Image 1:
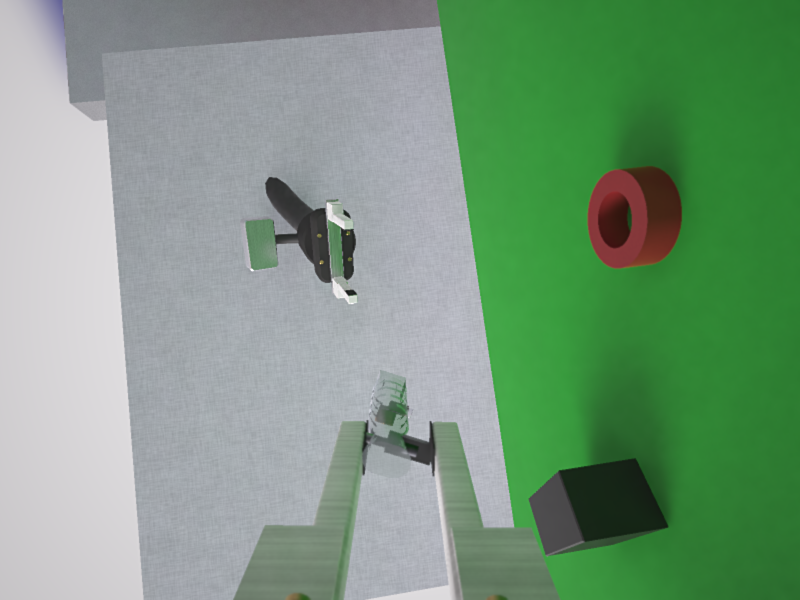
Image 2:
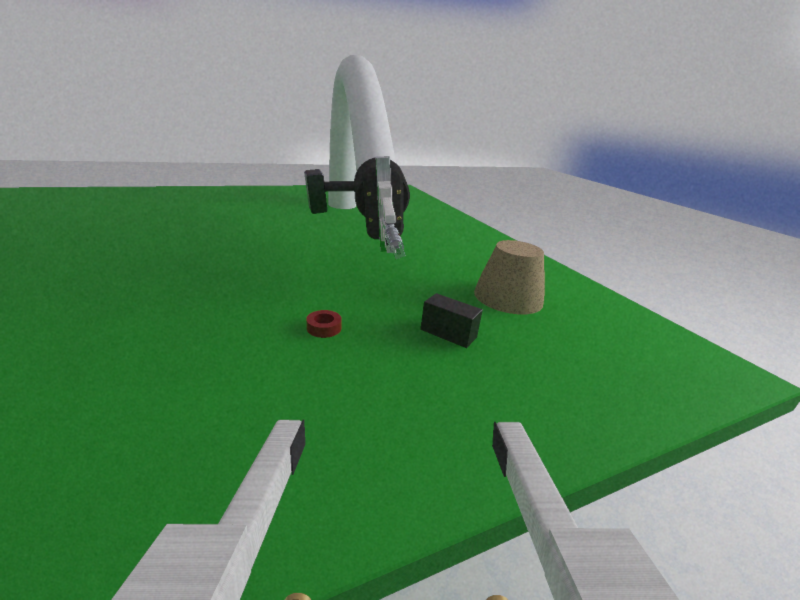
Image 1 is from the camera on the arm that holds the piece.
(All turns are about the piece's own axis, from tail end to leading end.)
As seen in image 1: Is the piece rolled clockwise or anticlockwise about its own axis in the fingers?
Clockwise

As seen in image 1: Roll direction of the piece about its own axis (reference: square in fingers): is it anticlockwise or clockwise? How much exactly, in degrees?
Clockwise, 18°

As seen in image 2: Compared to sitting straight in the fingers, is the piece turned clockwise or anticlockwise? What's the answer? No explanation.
Anticlockwise
